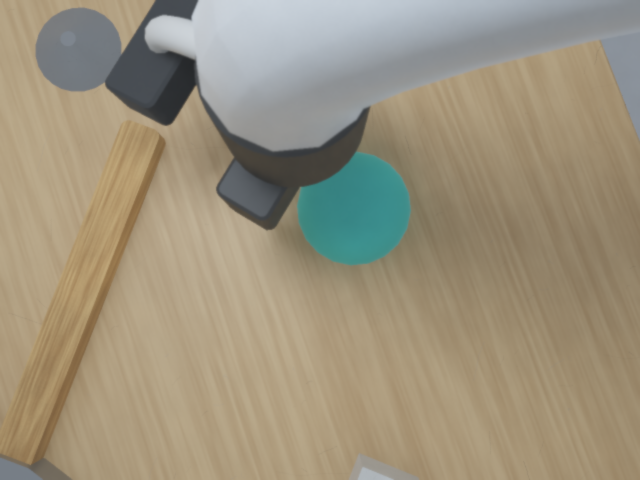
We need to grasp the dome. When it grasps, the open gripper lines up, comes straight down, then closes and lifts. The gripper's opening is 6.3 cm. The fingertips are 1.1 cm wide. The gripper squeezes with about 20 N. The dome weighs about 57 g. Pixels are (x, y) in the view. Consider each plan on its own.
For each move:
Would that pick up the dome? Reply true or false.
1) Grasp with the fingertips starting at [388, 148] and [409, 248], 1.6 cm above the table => false
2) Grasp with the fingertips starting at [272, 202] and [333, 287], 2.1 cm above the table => false
